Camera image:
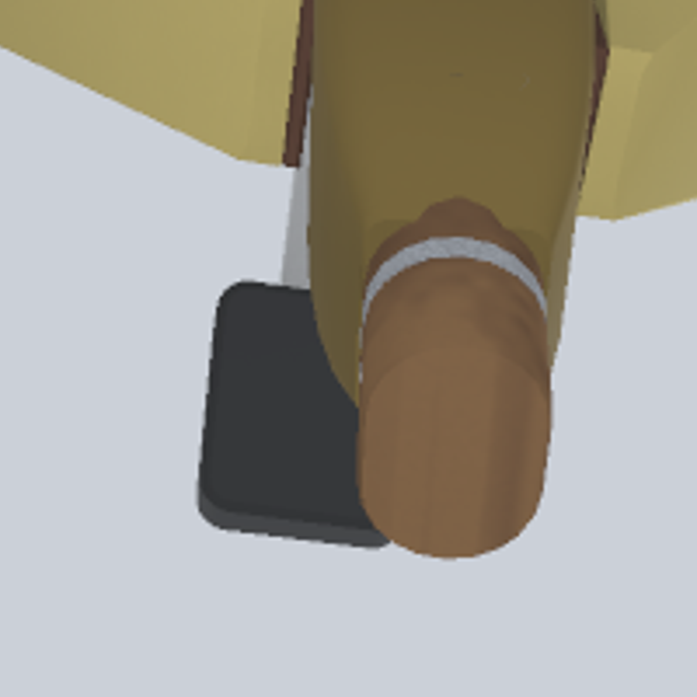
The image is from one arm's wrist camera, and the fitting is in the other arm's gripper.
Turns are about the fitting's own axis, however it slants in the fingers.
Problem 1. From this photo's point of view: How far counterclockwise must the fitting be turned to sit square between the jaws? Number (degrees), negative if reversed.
-5
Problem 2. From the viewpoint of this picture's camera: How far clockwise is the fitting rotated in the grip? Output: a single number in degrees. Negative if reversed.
-5
